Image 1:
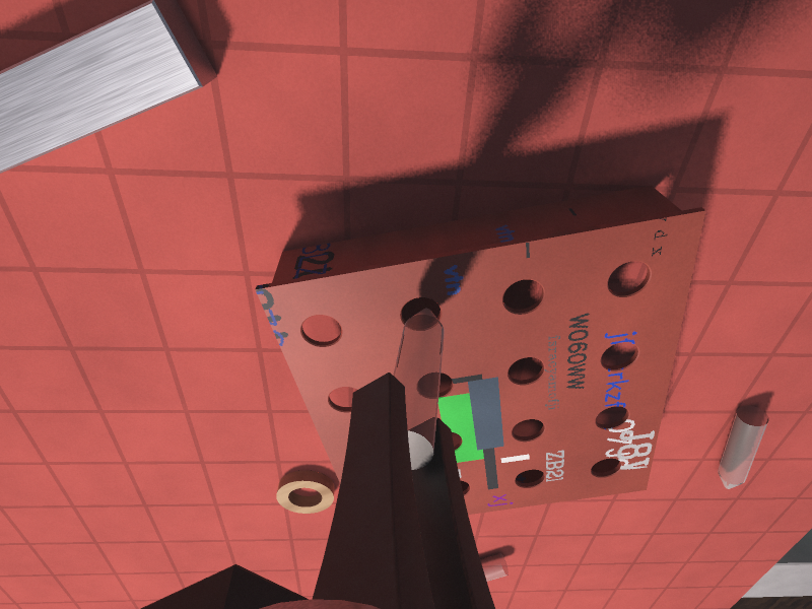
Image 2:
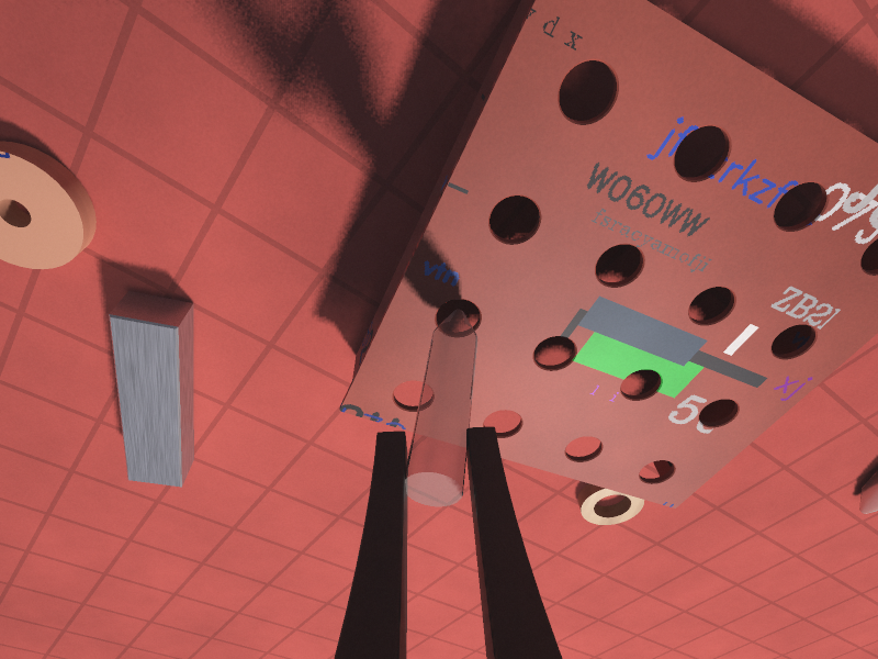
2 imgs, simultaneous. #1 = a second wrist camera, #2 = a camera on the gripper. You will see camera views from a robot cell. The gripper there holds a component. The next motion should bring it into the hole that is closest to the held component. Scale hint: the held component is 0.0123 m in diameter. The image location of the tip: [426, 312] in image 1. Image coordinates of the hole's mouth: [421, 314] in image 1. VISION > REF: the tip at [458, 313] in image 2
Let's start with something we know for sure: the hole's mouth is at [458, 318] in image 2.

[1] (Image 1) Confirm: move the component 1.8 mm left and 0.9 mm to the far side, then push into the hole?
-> No. Swing the component's tail end 9° right and 6° to the far side, pivoting on its tip. Then make that move, and slide it straight in.
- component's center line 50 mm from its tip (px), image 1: [409, 426]
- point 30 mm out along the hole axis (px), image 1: [429, 381]
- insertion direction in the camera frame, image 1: [-0.04, -0.59, 0.81]
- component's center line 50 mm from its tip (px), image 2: [437, 460]
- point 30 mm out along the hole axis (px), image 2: [466, 388]
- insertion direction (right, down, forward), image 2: [-0.04, -0.58, 0.81]
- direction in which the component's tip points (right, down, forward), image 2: [0.12, -0.65, 0.75]
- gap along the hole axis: 0.4 mm
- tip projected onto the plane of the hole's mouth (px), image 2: [458, 312]
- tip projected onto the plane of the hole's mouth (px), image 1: [426, 311]
